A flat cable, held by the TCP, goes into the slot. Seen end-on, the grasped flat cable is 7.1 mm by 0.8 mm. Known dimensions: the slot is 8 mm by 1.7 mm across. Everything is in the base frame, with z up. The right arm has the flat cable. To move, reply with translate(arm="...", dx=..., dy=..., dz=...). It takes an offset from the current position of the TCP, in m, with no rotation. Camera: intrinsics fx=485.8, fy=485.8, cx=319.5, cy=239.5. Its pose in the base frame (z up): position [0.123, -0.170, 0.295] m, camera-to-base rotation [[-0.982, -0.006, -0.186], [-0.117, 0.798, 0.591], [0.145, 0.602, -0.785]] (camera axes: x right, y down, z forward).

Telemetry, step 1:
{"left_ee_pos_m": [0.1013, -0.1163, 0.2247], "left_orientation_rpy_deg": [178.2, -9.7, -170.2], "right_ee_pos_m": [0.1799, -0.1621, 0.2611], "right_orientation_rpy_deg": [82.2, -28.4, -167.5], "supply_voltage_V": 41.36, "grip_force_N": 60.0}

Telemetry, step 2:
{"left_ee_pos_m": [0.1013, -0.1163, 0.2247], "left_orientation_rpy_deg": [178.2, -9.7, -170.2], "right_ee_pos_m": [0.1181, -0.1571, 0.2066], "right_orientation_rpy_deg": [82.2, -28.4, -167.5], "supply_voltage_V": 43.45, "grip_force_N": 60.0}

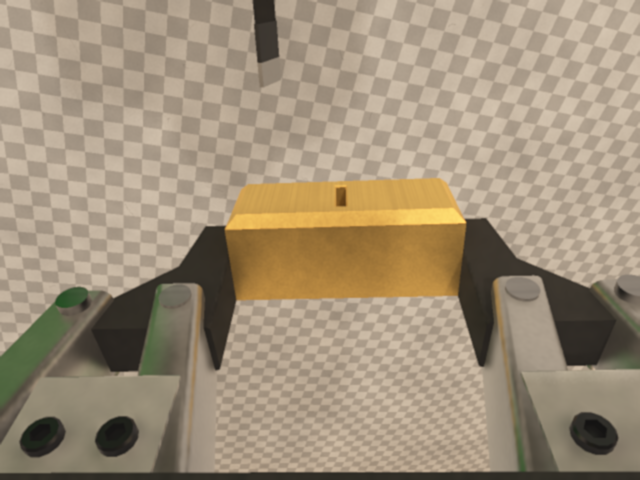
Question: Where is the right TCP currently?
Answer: [0.1181, -0.1571, 0.2066]
